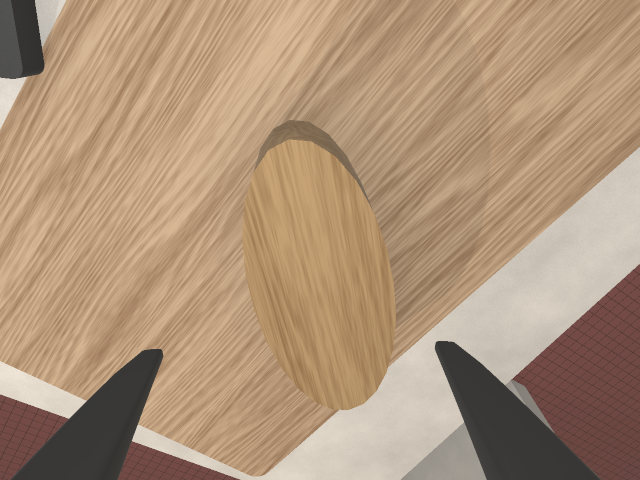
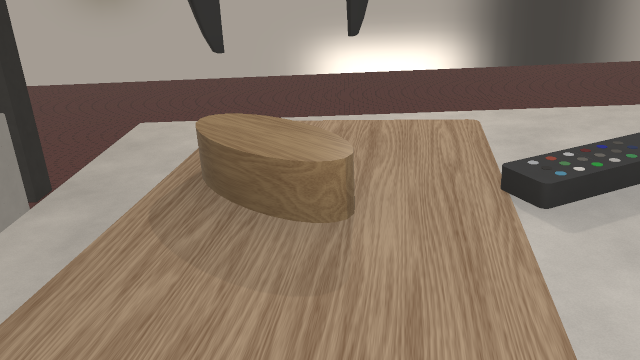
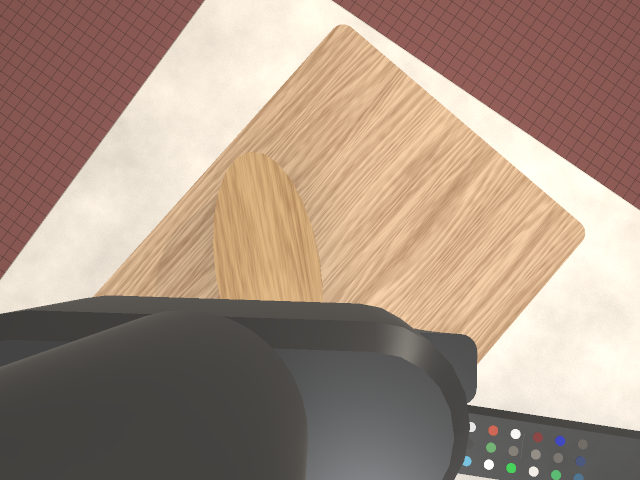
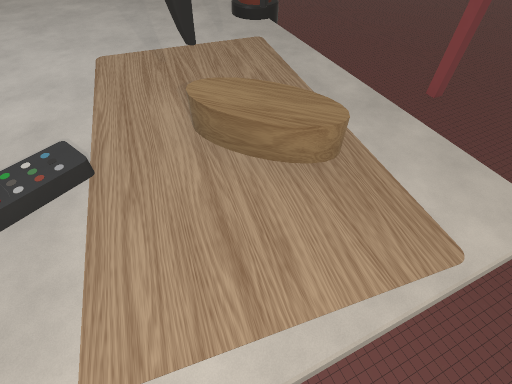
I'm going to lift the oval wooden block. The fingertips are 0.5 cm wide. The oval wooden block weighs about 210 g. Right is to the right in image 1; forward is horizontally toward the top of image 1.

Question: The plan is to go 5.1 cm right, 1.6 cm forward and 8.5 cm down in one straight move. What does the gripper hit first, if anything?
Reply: The oval wooden block
